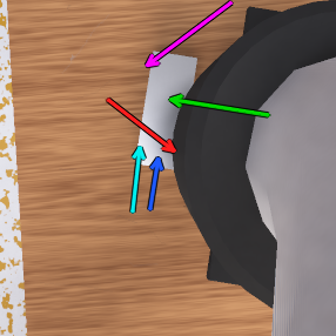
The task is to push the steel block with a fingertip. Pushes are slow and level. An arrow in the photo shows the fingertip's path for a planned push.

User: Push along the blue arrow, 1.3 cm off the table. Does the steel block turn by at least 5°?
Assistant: No
